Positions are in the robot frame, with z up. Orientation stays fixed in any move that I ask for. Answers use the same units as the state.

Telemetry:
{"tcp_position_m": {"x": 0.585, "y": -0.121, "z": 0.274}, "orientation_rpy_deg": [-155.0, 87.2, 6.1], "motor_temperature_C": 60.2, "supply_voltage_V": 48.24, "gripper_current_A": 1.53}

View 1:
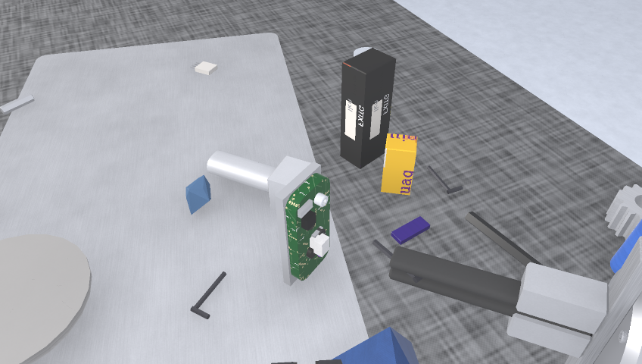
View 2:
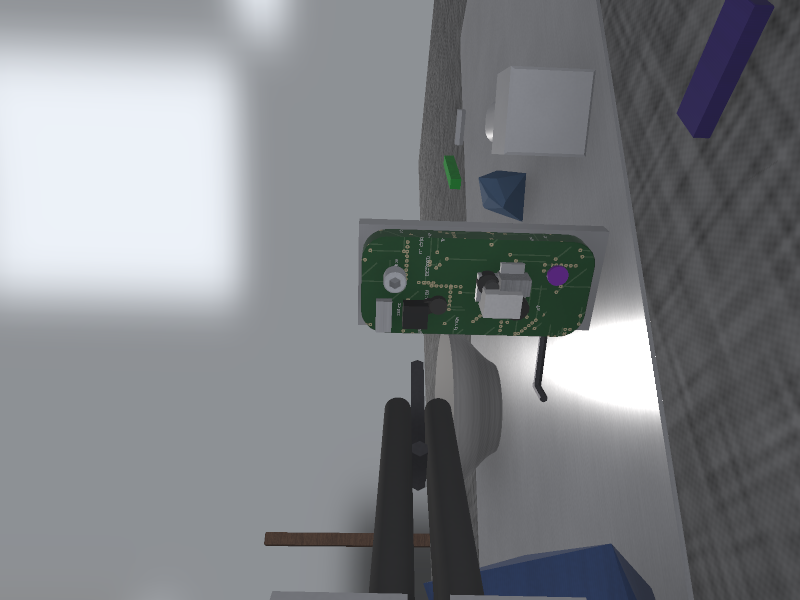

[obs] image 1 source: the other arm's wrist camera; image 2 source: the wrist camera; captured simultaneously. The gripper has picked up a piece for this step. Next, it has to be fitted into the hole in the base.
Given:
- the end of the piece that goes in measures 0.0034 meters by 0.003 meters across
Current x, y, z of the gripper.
{"x": 0.585, "y": -0.121, "z": 0.274}
